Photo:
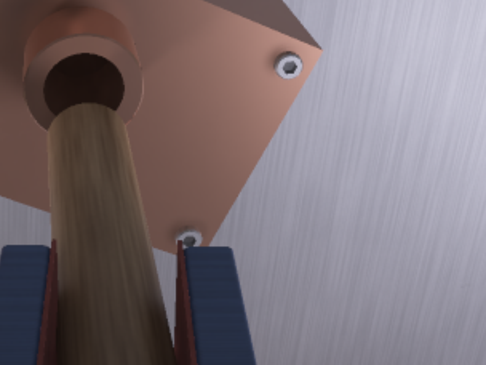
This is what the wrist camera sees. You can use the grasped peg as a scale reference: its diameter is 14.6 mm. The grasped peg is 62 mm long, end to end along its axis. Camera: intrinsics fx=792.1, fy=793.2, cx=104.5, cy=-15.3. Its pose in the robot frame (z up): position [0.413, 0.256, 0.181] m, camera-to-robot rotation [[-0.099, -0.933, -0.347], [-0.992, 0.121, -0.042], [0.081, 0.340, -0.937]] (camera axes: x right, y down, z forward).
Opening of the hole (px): (84, 90)
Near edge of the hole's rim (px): (79, 53)
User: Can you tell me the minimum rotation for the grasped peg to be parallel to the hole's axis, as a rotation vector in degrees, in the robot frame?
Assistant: [0, 2, 0]
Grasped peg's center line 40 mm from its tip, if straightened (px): (105, 294)
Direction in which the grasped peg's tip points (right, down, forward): [-0.09, -0.37, 0.92]
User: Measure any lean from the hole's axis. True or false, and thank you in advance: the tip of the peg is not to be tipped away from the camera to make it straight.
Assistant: False
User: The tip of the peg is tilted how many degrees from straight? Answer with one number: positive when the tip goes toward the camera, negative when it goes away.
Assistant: +2°
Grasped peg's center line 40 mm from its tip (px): (108, 302)
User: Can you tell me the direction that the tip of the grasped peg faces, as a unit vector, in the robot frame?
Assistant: [0.03, 0.01, -1.00]
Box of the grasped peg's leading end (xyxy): [47, 103, 127, 172]
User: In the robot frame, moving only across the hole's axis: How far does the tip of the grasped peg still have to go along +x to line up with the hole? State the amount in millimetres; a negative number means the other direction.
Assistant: 7.4
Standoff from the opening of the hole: 4.4 mm
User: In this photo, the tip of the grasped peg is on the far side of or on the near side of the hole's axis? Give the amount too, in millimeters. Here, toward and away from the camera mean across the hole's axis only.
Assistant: Far side, 7.4 mm
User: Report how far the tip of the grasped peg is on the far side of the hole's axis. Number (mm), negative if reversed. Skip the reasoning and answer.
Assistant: 7.4
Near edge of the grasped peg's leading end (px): (83, 103)
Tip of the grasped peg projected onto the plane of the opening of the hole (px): (85, 125)
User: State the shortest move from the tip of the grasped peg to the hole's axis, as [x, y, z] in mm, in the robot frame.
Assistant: [7.4, -0.5, 0.0]
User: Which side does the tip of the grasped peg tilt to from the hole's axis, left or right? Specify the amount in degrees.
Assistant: 0 degrees
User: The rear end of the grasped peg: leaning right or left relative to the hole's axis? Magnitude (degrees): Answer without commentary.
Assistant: 0 degrees
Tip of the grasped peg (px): (87, 138)
